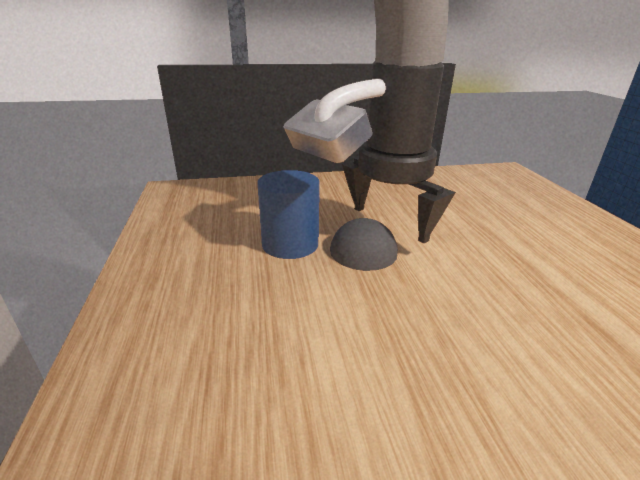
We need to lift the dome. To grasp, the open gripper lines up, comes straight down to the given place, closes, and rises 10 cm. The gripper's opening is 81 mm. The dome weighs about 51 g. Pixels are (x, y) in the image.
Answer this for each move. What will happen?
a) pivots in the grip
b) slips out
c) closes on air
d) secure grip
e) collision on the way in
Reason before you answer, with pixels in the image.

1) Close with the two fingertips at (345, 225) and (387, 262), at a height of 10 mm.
Way in: clear.
The fingers overlap it by 24 mm from their tips.
Width at the pads: 64 mm
Once gripped, the pads press on it about 20° from head-on.
Weight: about 51 g
Center of mass: (364, 240), 2 mm horizontally from the middle of where it's gripped
The pads can hold that.
Answer: d
